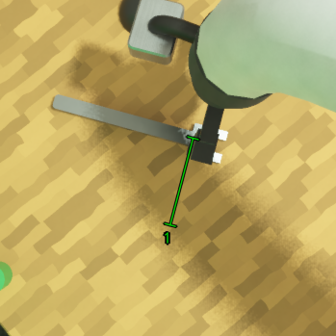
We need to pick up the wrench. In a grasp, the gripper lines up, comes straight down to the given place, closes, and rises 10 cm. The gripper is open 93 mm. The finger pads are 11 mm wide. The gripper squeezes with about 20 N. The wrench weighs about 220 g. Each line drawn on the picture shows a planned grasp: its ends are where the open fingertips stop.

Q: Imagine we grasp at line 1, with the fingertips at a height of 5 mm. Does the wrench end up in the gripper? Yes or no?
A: No
